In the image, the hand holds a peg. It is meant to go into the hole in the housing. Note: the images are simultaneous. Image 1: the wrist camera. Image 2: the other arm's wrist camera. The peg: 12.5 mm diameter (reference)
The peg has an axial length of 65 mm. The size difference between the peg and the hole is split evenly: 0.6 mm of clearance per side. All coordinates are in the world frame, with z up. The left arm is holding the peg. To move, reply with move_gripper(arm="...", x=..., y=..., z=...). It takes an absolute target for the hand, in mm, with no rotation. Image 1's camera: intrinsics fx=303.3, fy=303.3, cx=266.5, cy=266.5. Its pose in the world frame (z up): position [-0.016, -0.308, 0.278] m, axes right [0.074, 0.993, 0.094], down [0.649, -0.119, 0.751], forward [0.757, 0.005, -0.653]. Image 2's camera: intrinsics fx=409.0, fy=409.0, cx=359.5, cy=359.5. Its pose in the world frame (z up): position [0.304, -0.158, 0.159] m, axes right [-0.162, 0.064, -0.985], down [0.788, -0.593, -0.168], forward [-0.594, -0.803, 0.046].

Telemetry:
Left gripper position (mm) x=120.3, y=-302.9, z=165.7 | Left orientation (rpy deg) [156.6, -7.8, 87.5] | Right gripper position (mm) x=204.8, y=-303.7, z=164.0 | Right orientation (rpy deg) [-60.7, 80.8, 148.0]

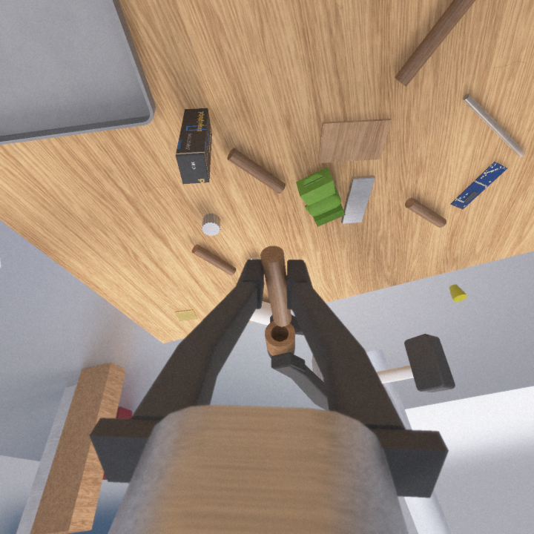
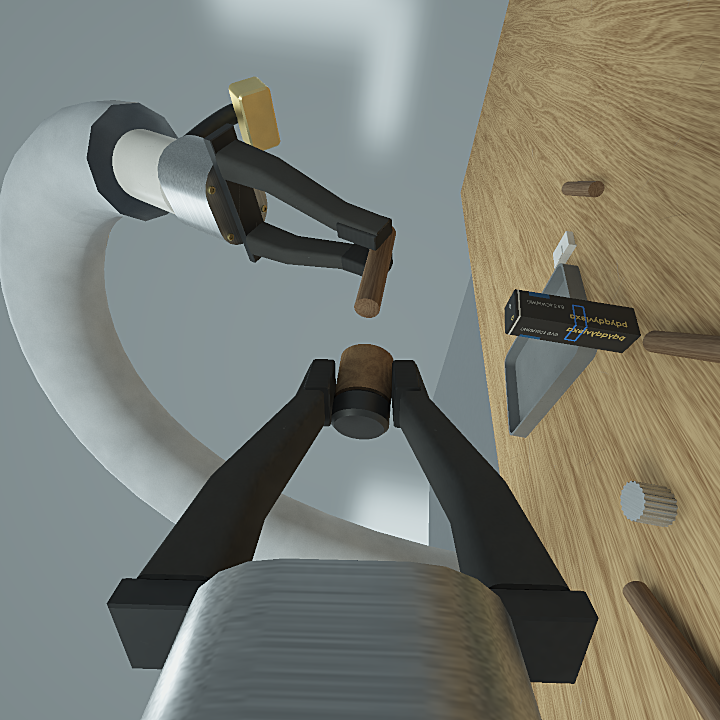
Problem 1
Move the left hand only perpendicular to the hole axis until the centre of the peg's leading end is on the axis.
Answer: move_gripper(arm="left", x=120.1, y=-305.4, z=162.4)
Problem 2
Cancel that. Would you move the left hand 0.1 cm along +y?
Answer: move_gripper(arm="left", x=120.3, y=-301.9, z=165.7)
